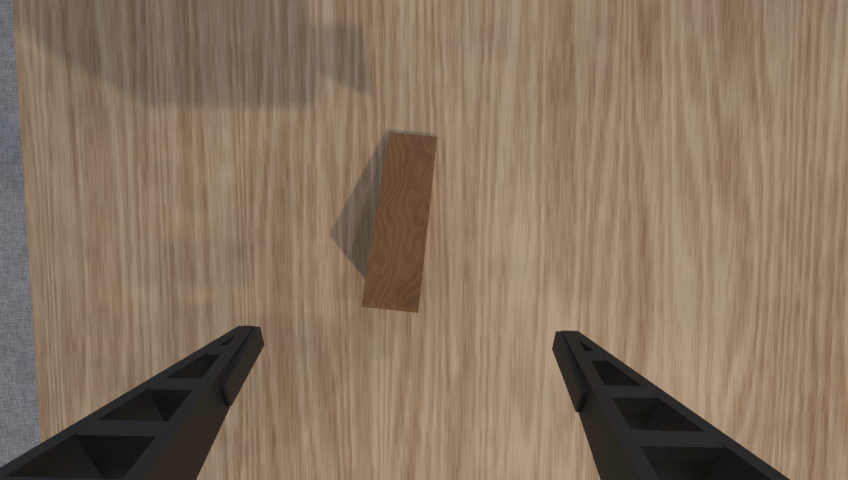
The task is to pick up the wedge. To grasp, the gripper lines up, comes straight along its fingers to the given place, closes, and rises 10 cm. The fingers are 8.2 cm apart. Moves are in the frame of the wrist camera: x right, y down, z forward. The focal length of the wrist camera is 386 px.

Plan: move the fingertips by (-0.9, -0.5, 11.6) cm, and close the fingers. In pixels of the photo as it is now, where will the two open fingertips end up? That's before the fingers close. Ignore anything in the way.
(329, 277) and (470, 279)

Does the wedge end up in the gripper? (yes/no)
yes
